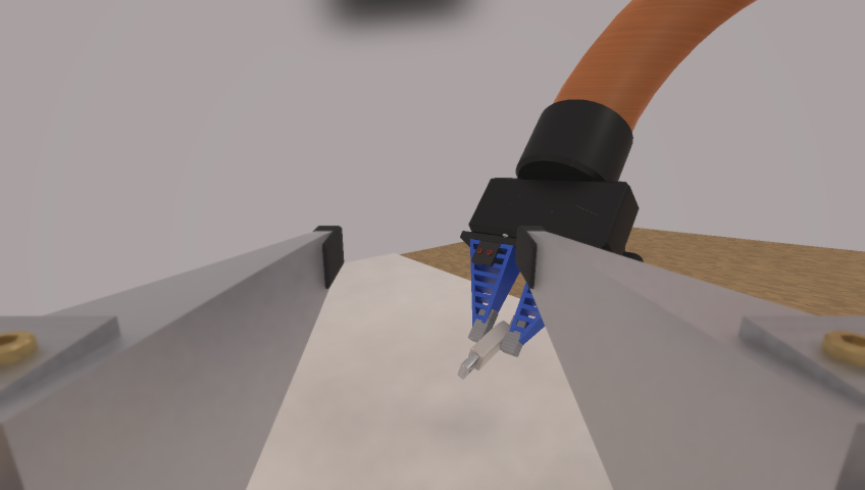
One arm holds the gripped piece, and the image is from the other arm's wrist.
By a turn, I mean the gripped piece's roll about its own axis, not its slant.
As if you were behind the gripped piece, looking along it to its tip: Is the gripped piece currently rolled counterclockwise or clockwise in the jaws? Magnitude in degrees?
counterclockwise, 28°
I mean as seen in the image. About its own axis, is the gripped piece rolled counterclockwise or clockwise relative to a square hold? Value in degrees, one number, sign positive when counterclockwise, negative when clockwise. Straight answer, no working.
-28
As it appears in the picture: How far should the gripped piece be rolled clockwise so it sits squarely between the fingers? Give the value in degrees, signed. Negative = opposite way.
-28
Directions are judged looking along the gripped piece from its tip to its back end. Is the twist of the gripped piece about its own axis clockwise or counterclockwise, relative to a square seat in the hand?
clockwise
